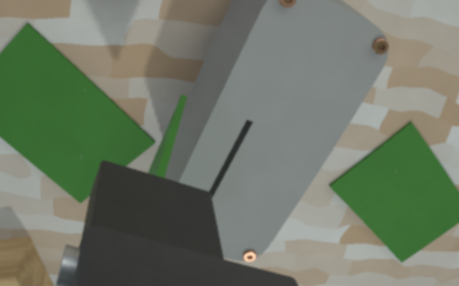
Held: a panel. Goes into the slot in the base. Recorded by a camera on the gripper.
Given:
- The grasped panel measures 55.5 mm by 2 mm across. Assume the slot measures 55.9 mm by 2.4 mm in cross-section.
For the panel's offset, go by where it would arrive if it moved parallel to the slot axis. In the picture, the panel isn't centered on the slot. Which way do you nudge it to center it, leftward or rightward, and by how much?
Rightward, 22.1 mm

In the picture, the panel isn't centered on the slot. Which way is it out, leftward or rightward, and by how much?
Leftward, 22.1 mm

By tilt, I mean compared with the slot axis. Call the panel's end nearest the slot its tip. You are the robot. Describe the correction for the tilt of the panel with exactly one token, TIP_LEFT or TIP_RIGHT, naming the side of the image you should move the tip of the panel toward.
TIP_LEFT

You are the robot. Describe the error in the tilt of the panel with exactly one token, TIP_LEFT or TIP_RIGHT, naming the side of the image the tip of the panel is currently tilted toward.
TIP_RIGHT

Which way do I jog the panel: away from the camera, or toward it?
away

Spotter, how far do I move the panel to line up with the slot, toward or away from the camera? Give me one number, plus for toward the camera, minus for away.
-11.0 mm

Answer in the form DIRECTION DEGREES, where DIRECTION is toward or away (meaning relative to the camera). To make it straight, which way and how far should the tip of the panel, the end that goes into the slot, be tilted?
toward 2

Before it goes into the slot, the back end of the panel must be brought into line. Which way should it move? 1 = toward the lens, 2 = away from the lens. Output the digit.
2

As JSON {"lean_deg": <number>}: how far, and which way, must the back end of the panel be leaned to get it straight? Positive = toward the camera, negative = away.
{"lean_deg": -2}
